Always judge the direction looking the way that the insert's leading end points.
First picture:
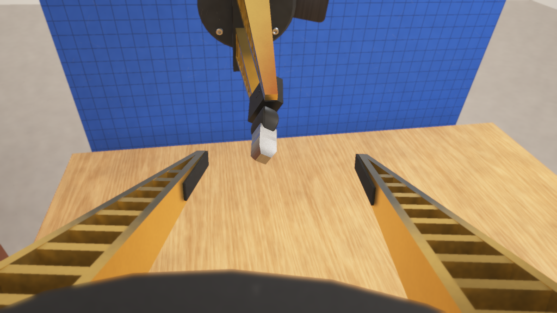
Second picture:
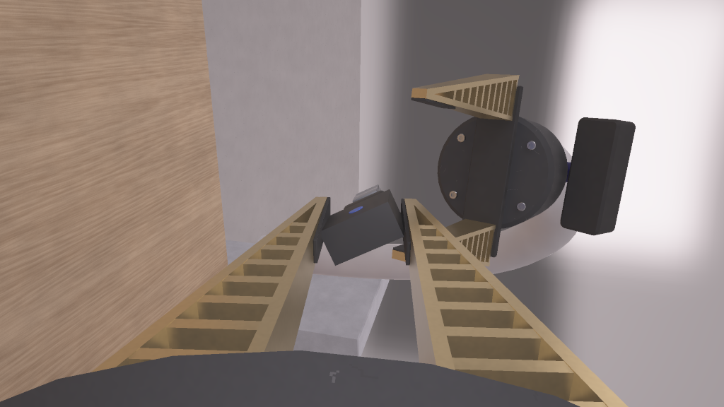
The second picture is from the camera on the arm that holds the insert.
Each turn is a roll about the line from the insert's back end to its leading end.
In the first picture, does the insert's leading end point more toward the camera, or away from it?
Toward
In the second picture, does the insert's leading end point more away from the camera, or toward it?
Away
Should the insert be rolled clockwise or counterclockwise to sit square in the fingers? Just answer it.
Clockwise
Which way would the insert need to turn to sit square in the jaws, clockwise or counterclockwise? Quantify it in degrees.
Clockwise, 26°
